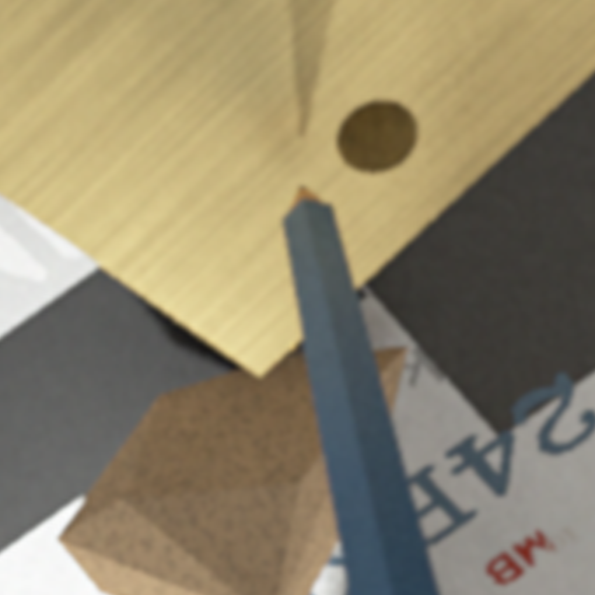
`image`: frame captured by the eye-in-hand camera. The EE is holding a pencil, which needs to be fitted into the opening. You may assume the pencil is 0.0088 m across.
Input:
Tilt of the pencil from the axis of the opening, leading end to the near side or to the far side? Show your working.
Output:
Leading end at (302, 187)
50 mm back along its center line: (343, 367)
If it were straight, that would be at (374, 407)
The difference has a component of 46.2 px to the near side
At about 6.7 px/mm, that's 46.2 / 6.7 = 6.9 mm
Its tail end leans asin(6.9 / 50) = 8° that way, so its leading end points to the far side
So: Far side
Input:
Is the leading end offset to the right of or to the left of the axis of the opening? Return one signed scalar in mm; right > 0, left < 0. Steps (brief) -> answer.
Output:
Leading end at (302, 187), opening at (377, 137)
Gap along the axis ≈ 3.7 mm
Pushed straight in, it lands at (298, 175)
Its miss has a component of 88.0 px left
Scale that way ≈ 6.45 px/mm
Offset = 88.0 / 6.45 = 13.6 mm
So: -13.6
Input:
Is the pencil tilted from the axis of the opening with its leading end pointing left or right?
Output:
Right
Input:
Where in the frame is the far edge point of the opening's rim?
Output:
(390, 170)
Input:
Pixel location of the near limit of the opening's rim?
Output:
(364, 102)
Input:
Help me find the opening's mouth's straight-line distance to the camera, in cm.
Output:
19.2 cm
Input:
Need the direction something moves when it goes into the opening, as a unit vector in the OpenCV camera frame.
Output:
[-0.25, -0.39, 0.89]
